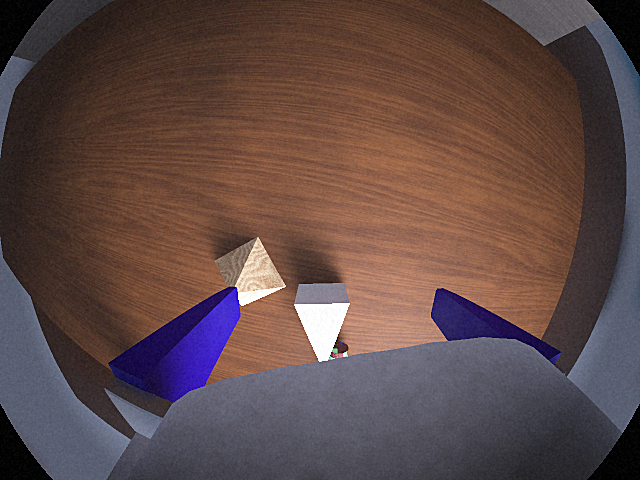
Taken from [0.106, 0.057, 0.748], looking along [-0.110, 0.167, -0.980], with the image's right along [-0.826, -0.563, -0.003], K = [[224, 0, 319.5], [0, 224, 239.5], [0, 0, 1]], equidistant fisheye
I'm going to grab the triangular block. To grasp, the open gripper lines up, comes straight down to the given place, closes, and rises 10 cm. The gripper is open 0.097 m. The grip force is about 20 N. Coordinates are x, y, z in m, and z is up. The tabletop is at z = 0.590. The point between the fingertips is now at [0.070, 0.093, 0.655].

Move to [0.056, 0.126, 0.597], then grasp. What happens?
It's held firmly, and lifts cleanly.
